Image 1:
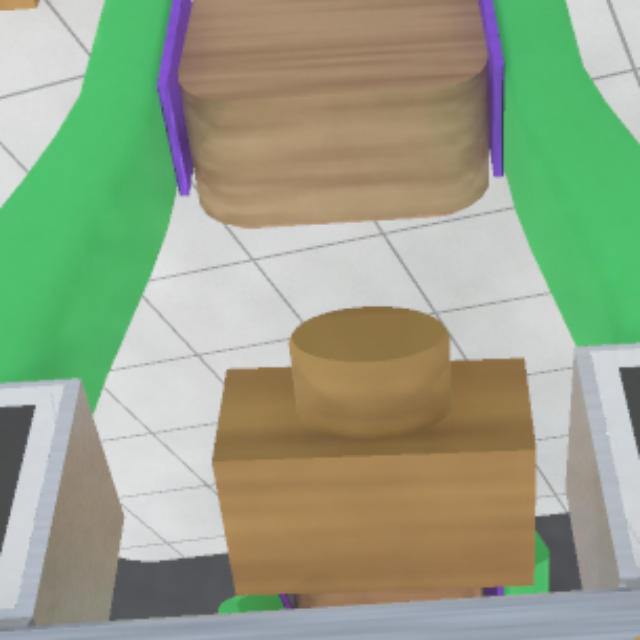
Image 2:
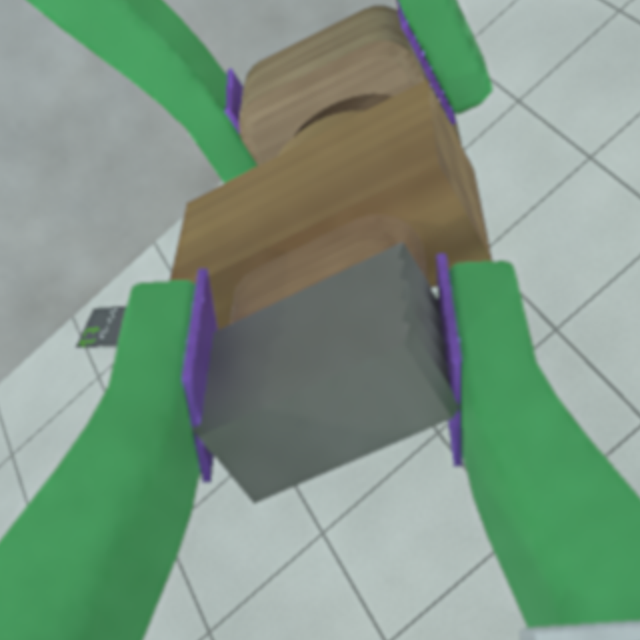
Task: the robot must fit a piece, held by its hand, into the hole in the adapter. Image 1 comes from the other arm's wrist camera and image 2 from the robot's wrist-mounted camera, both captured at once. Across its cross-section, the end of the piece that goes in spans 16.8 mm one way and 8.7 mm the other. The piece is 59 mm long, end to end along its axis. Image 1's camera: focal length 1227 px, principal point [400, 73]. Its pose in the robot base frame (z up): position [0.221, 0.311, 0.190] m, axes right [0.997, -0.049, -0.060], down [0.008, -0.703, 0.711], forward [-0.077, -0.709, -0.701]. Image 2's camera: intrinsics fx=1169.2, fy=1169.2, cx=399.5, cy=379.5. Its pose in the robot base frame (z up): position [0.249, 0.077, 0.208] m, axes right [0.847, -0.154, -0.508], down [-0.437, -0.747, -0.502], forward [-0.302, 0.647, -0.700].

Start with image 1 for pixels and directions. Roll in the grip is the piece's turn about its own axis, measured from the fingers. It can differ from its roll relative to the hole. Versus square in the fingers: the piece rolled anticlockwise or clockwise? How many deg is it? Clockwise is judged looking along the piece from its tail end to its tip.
25° anticlockwise
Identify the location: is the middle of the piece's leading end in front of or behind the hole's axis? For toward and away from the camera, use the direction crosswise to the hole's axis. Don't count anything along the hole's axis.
In front
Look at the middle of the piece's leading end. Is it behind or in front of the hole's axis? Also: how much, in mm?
6.5 mm in front
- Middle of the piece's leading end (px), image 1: [368, 333]
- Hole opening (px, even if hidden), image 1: [353, 169]
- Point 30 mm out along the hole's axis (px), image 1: [371, 379]
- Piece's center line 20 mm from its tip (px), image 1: [379, 466]
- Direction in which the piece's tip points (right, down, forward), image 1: [-0.05, -0.85, -0.52]
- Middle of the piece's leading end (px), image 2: [330, 148]
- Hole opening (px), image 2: [348, 134]
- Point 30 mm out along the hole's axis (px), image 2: [352, 241]
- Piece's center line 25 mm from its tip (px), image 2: [328, 243]
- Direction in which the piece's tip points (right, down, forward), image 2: [-0.04, -0.60, 0.80]
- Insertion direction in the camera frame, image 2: [-0.05, -0.61, 0.79]
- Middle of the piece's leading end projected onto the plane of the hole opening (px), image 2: [330, 95]
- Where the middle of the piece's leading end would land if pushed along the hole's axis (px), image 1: [358, 210]
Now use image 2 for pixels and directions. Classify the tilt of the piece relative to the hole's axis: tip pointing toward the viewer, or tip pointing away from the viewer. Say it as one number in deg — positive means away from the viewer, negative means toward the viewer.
+1
